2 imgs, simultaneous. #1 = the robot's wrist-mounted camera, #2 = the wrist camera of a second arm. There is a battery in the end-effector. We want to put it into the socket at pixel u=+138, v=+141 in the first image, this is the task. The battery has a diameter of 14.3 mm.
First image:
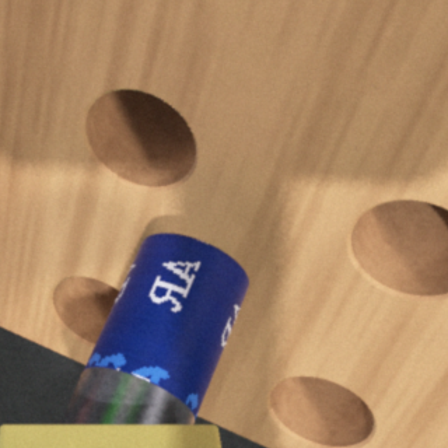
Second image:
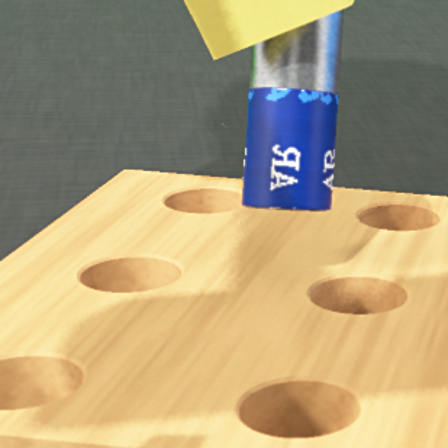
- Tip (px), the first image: [195, 263]
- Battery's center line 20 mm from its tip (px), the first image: [134, 404]
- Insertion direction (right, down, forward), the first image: [0.43, -0.65, 0.63]
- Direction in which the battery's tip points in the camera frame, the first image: [0.41, -0.83, 0.38]
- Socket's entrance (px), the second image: [359, 292]
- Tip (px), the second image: [286, 209]
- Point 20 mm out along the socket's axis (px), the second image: [363, 173]
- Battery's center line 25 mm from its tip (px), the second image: [296, 55]
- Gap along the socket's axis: 11.1 mm
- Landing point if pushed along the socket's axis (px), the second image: [285, 272]
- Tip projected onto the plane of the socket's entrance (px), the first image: [223, 208]

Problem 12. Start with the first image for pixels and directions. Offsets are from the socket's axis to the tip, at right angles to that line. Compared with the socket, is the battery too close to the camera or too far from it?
Too far

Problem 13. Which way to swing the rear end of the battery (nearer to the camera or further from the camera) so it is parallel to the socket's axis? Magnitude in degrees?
Nearer, 17 degrees

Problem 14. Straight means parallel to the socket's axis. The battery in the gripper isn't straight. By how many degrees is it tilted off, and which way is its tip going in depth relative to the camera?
17°, tip toward the camera

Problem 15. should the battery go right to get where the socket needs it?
no

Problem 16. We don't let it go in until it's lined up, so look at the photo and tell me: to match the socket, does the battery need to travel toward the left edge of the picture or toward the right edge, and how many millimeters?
Toward the left edge, 14.0 mm
